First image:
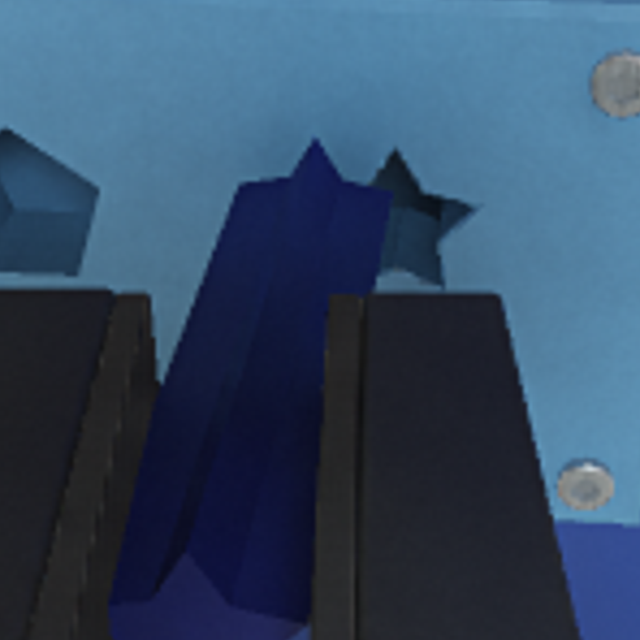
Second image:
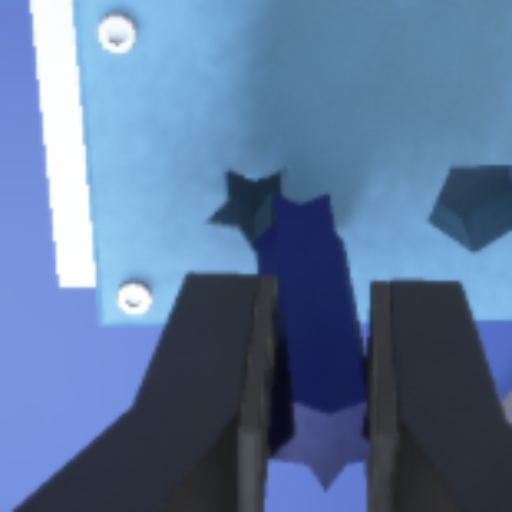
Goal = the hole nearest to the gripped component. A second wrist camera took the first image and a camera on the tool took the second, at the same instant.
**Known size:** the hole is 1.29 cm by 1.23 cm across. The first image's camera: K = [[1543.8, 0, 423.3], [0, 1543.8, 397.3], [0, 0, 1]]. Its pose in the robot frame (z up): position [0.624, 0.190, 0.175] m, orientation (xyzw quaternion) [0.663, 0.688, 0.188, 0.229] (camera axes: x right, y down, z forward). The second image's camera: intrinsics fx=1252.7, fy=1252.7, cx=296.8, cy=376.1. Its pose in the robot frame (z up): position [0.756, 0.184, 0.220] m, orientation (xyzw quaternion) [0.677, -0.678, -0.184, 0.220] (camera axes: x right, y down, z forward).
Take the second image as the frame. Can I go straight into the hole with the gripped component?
Not yet. Shift the gripped component 6 mm left and 3 mm towards the camera. Then slide it straight in.
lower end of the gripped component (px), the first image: x=316, y=210
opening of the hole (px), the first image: x=394, y=227
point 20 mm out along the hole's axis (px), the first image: x=370, y=363
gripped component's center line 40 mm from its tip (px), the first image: x=224, y=534
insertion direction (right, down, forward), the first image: [0.07, -0.56, 0.82]
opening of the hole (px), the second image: x=255, y=207
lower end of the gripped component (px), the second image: x=300, y=227
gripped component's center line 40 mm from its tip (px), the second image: x=321, y=393
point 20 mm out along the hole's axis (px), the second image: x=259, y=279
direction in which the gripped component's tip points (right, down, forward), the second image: [-0.06, -0.55, 0.83]
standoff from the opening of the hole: 2 mm
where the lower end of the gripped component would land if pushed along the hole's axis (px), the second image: x=299, y=221
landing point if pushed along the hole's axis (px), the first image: x=319, y=200
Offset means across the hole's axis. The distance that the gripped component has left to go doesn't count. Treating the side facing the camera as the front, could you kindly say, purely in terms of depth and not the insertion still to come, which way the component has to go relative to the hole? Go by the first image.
Toward the back
